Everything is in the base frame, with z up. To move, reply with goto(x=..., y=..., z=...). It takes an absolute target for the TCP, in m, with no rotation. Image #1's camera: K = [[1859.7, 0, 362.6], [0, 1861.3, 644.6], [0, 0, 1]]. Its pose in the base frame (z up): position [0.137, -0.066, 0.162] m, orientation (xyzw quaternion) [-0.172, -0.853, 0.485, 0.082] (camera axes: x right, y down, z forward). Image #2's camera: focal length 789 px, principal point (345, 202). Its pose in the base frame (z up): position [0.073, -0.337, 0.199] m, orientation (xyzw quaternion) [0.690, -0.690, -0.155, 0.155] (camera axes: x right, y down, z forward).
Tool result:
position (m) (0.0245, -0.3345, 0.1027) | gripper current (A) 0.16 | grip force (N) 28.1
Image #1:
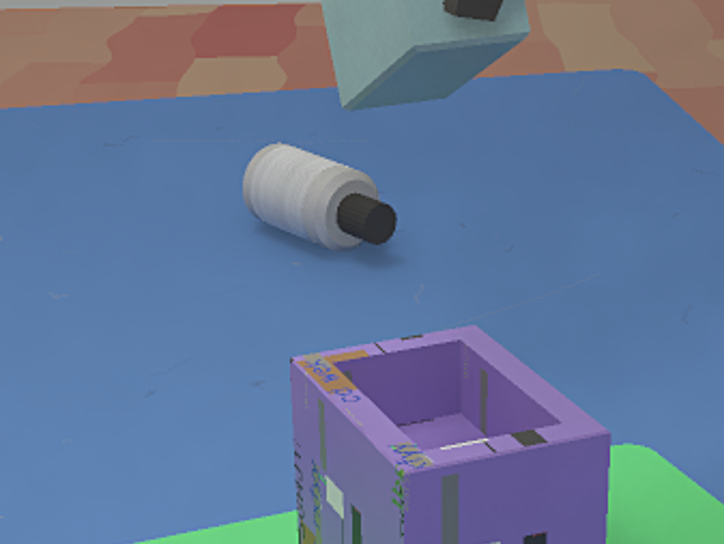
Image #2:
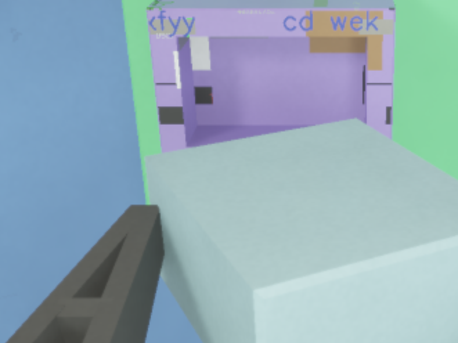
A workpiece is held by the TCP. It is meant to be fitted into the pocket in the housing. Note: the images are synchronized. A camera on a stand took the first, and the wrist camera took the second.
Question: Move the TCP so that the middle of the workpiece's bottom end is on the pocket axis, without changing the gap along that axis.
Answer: goto(x=0.0239, y=-0.3328, z=0.1027)
